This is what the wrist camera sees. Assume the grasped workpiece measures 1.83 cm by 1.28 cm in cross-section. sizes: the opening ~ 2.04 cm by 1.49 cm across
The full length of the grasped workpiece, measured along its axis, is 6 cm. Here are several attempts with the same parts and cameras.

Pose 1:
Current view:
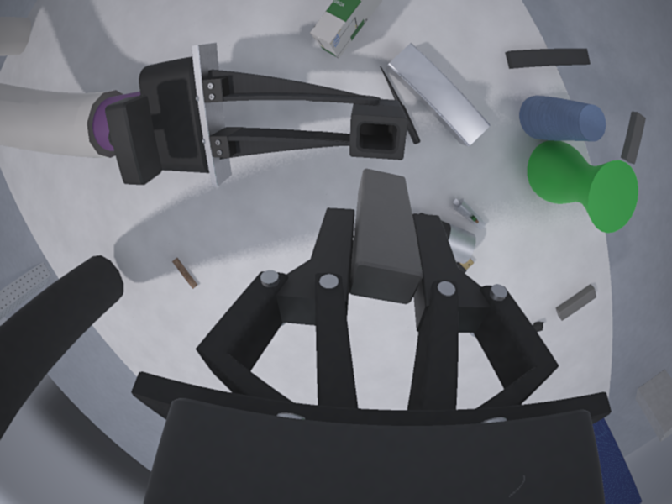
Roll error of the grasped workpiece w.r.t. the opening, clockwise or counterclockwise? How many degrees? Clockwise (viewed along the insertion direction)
8° clockwise

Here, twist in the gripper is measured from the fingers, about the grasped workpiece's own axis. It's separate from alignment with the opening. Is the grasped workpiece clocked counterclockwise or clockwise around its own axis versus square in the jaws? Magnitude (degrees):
8° clockwise

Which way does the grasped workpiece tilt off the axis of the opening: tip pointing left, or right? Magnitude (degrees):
1° right

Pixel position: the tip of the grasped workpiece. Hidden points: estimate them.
(381, 185)

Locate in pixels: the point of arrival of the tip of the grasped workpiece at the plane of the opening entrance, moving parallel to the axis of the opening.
(378, 148)

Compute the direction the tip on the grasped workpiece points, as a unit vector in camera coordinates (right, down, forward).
[0.10, -0.62, 0.78]

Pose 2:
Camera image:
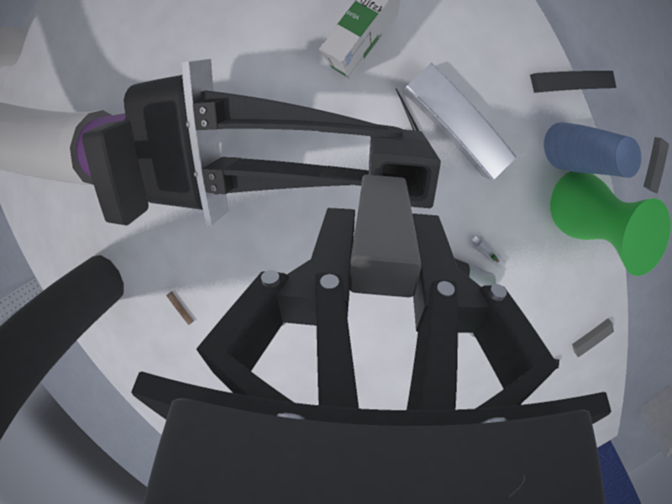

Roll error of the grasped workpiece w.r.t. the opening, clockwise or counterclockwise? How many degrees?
0°

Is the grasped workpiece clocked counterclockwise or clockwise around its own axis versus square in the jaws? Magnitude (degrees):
0°

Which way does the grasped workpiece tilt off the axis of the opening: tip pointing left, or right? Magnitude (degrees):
1° right

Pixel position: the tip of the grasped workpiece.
(383, 189)

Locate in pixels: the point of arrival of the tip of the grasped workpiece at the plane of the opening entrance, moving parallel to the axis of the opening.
(382, 183)

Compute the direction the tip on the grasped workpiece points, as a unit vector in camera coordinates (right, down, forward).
[0.12, -0.56, 0.82]

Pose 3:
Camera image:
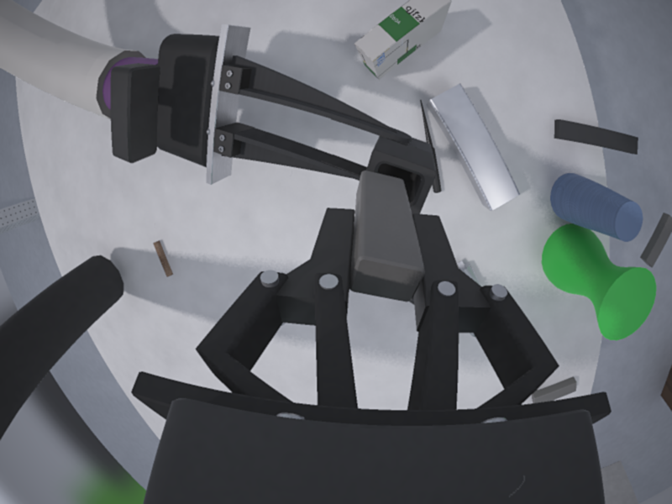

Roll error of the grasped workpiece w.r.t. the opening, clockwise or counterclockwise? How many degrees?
2° counterclockwise

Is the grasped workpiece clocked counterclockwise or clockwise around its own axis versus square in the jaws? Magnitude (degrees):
10° clockwise

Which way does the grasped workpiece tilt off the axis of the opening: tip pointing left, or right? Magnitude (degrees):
8° left

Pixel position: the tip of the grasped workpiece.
(379, 187)

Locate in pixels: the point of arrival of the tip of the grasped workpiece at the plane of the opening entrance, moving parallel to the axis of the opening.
(382, 178)

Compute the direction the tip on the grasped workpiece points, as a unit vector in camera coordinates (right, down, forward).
[0.09, -0.58, 0.81]

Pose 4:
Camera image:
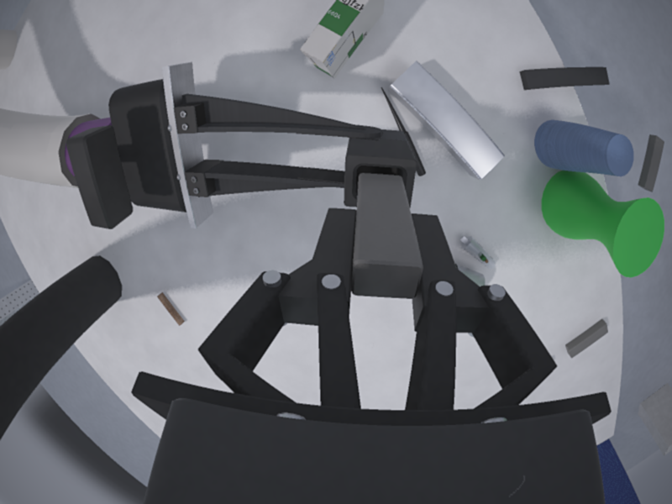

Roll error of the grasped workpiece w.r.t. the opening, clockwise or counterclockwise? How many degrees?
0°

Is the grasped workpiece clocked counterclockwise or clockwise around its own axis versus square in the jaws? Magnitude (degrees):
0°

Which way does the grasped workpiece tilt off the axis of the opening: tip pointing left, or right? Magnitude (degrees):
0°

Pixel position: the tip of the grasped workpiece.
(379, 187)

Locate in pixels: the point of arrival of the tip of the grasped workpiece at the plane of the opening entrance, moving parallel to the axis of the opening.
(379, 183)

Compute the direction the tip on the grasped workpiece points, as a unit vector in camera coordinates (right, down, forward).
[0.09, -0.58, 0.81]

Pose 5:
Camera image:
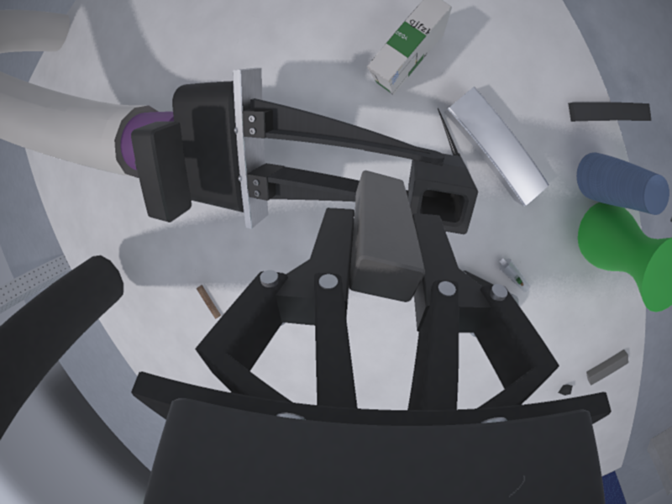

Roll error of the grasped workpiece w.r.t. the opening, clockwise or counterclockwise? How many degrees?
10° clockwise

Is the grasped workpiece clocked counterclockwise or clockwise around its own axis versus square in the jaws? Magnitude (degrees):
12° clockwise

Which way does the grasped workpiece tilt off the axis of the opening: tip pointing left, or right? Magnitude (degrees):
7° left

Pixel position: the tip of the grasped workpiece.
(379, 187)

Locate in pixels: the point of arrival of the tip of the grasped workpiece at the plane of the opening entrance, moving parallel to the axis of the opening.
(381, 178)

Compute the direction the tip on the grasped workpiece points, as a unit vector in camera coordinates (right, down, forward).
[0.09, -0.58, 0.81]

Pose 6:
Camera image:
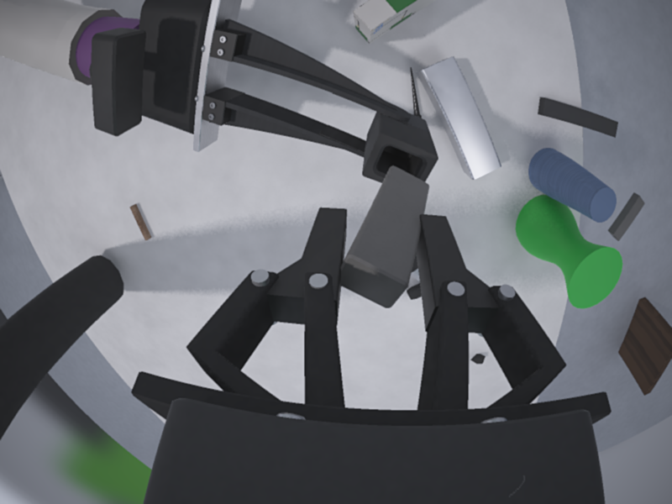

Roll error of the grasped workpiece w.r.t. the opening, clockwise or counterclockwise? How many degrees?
1° clockwise

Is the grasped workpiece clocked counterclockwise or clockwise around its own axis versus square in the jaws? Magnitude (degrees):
19° clockwise

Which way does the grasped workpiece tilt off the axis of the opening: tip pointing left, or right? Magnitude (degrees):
11° right

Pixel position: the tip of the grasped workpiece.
(405, 186)

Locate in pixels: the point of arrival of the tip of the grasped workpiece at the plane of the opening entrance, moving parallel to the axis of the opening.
(402, 164)

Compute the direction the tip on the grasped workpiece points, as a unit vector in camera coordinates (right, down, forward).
[0.33, -0.60, 0.72]

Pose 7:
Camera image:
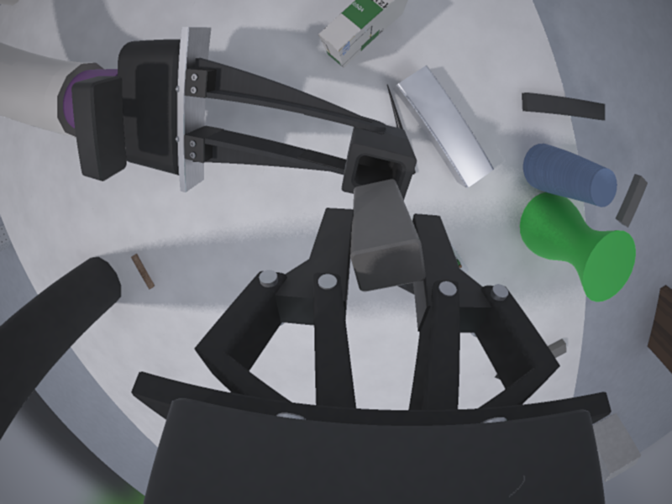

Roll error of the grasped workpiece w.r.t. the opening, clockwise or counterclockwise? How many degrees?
27° counterclockwise

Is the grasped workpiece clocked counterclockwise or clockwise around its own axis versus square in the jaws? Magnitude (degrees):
17° counterclockwise

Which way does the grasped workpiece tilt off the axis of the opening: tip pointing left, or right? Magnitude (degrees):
2° left

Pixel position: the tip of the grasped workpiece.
(377, 196)

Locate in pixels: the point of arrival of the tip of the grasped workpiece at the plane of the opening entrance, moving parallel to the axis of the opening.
(376, 184)

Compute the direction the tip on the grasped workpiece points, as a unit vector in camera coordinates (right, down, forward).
[0.07, -0.46, 0.88]

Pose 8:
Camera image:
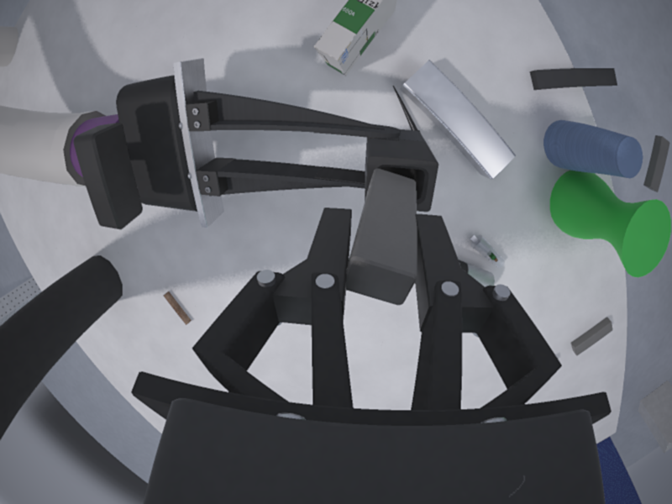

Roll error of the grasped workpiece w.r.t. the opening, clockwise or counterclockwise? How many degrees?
12° clockwise

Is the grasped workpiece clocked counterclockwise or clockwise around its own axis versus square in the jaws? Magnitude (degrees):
12° clockwise

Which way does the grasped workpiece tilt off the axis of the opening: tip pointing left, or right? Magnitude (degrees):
7° right

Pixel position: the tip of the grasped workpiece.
(391, 186)

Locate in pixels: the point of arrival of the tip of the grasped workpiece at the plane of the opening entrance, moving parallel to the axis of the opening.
(390, 183)

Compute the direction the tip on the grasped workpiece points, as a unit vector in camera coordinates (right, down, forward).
[0.20, -0.60, 0.77]
